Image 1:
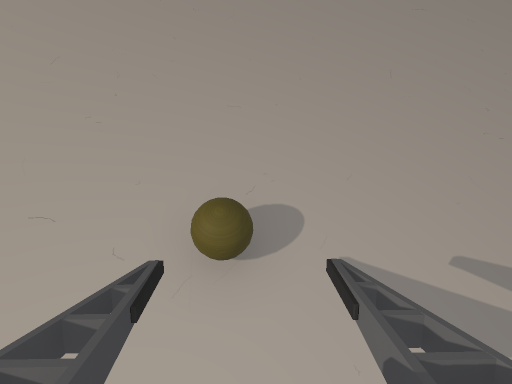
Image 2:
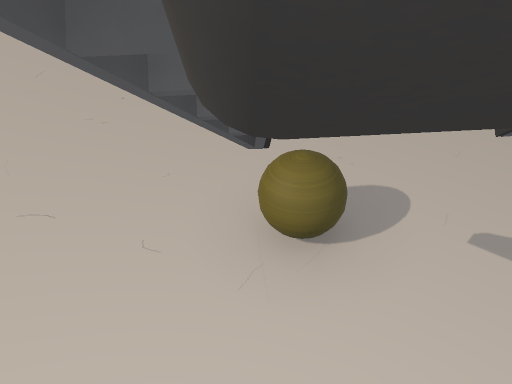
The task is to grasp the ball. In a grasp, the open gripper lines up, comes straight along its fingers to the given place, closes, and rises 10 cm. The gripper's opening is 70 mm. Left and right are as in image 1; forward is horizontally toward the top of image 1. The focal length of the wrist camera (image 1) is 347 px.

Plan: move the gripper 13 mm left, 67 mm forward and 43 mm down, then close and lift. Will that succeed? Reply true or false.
false

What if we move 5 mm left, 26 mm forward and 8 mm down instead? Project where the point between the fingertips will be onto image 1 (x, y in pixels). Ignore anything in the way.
(235, 225)

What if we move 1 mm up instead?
(245, 264)

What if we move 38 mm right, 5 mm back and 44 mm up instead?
(360, 219)

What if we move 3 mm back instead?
(245, 272)
